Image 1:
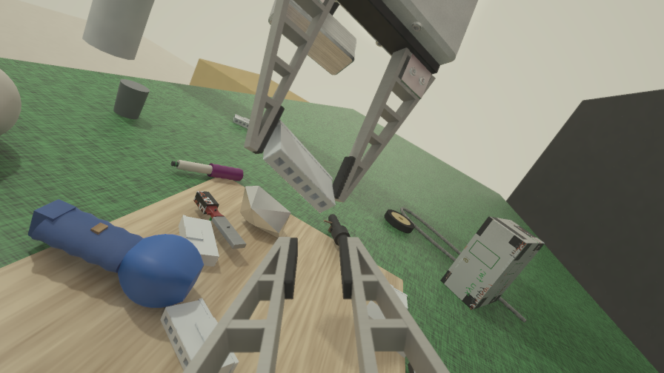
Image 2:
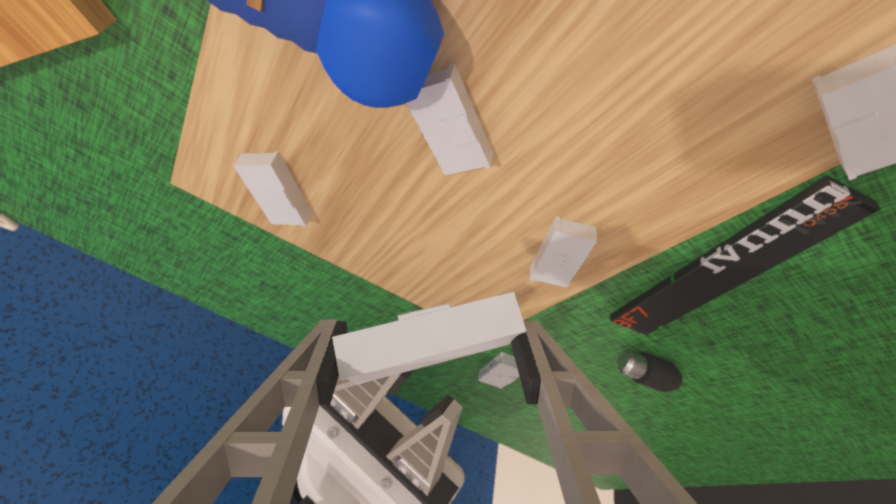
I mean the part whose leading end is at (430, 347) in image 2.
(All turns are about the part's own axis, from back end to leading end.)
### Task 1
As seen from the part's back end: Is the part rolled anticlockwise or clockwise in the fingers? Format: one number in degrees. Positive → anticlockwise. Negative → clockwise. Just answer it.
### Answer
14.6
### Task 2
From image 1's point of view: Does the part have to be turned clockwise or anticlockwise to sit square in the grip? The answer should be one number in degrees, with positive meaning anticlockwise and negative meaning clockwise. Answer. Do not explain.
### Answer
14.6
